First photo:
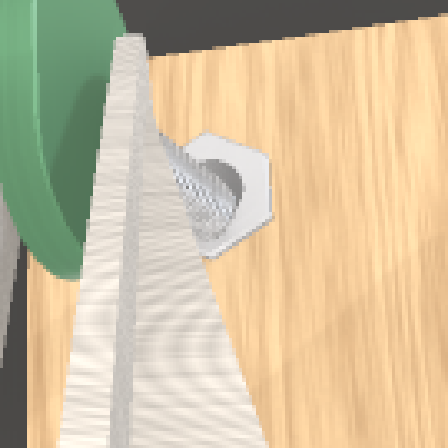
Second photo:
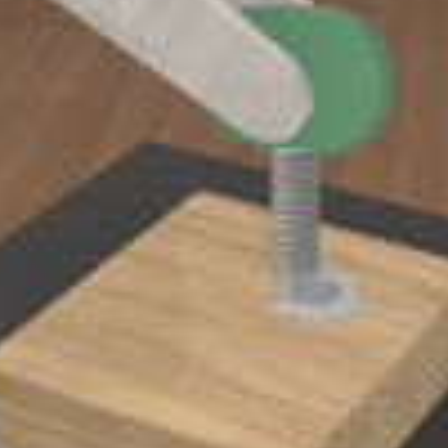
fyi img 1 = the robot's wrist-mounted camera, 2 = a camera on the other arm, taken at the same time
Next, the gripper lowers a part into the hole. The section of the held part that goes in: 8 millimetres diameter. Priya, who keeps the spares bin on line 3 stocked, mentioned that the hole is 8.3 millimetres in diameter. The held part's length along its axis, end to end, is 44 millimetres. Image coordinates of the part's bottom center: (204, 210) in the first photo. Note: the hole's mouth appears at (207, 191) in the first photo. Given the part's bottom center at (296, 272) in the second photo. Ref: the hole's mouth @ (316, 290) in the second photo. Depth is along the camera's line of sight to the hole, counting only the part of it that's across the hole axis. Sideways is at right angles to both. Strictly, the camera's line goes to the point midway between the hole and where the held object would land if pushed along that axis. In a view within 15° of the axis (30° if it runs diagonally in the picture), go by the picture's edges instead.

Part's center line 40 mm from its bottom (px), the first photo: (33, 83)
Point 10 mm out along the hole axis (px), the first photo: (187, 151)
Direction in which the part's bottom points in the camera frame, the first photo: [0.30, 0.48, 0.82]
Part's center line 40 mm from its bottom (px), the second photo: (293, 31)
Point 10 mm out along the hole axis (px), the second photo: (316, 237)
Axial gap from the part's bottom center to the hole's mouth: 2 mm
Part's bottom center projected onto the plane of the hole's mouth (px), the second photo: (296, 285)
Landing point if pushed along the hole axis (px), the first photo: (209, 220)
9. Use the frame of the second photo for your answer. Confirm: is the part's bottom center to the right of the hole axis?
No
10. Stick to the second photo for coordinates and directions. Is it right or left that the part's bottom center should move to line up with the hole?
Right
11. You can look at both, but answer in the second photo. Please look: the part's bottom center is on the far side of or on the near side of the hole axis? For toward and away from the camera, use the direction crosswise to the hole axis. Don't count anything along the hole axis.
Far side
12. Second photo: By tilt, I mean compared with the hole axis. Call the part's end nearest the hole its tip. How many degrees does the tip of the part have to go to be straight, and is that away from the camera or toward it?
13.0°, away from the camera
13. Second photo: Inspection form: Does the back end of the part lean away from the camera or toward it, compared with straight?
The back end leans 13.0° away from the camera.
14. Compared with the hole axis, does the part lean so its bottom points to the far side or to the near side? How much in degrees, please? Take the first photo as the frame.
Far side, 2.2°
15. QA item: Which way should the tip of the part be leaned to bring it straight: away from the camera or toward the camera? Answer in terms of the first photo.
The tip should be leaned 2.2° toward the camera.
